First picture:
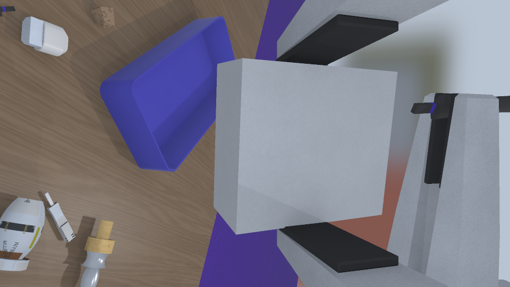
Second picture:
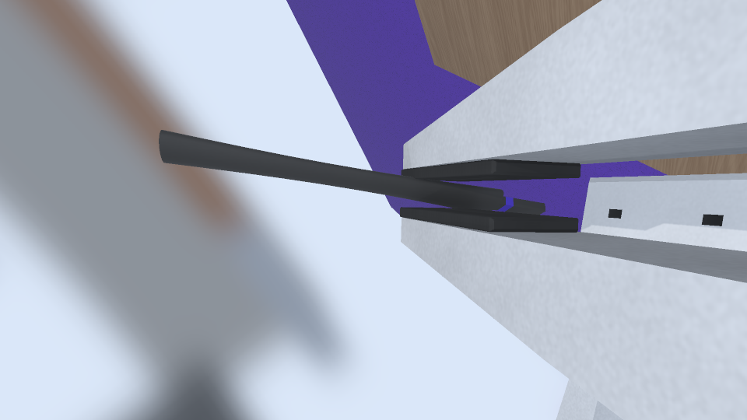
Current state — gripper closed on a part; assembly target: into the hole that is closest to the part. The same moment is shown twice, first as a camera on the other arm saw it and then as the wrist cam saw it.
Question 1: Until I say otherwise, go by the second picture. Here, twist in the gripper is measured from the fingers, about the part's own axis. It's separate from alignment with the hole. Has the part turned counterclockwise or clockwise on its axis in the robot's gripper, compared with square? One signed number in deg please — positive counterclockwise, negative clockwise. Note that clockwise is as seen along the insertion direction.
22

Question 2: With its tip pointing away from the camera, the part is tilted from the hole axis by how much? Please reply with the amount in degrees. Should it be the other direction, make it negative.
-3

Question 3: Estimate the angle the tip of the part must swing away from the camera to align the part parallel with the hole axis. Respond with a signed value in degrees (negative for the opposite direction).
3

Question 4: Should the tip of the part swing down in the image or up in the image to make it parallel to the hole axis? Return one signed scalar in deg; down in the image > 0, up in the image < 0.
1

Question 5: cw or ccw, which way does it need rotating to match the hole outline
cw

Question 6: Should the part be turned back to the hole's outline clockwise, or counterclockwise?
clockwise
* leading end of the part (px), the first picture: (413, 108)
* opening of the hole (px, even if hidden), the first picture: (367, 106)
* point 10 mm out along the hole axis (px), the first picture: (387, 107)
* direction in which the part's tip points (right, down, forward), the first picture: [-0.93, 0.08, -0.36]
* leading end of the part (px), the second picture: (540, 210)
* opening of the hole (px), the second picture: (615, 213)
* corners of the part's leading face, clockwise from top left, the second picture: (535, 209), (545, 203), (545, 211), (536, 216)
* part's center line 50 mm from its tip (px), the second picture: (327, 174)
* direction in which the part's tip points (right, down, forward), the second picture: [0.96, 0.15, 0.23]
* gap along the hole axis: 21.1 mm
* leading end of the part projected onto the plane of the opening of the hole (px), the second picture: (613, 224)
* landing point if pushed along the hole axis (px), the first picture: (372, 107)

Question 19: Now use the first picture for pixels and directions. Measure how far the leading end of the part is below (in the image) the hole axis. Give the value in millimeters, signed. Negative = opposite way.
0.2
